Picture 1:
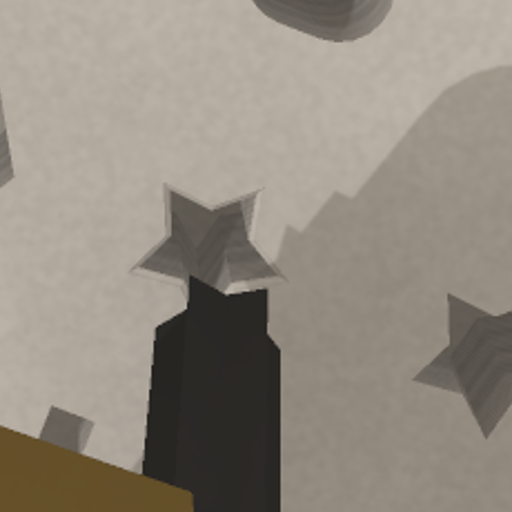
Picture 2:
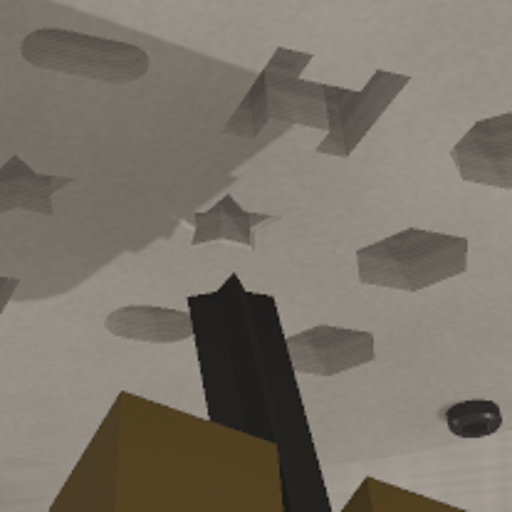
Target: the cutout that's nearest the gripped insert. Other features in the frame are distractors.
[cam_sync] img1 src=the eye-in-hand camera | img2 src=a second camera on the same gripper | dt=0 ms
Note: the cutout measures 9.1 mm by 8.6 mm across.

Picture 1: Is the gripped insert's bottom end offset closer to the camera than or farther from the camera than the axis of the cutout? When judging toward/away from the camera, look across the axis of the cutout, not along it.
farther

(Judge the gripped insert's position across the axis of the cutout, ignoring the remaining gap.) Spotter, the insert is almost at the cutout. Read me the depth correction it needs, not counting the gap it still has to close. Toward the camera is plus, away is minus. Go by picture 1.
+0.7 mm

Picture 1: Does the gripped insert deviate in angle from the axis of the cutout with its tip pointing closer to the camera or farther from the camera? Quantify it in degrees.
17° closer

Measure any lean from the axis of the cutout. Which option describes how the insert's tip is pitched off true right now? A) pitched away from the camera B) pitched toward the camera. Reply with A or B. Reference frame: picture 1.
B

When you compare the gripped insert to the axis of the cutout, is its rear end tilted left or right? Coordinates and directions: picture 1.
left

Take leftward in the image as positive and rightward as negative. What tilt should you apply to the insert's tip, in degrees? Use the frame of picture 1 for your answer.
8°

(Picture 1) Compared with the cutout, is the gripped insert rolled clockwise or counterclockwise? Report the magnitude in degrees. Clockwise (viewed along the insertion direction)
5° clockwise

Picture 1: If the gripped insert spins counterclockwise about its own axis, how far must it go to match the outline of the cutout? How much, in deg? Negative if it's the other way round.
5
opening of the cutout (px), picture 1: (209, 252)
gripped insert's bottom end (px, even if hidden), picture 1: (220, 316)
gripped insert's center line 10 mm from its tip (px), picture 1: (215, 448)
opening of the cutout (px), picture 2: (223, 226)
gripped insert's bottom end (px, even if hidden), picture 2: (227, 303)
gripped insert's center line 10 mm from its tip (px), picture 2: (248, 396)
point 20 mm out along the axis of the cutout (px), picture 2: (239, 451)
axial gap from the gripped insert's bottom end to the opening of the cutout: 7.8 mm
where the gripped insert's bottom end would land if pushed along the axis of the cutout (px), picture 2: (222, 223)
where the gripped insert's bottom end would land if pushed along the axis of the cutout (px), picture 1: (212, 262)

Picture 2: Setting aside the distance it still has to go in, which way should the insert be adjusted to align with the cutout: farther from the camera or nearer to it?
Farther

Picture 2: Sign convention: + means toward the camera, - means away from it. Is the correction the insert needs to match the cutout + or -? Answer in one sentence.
The correction is -.
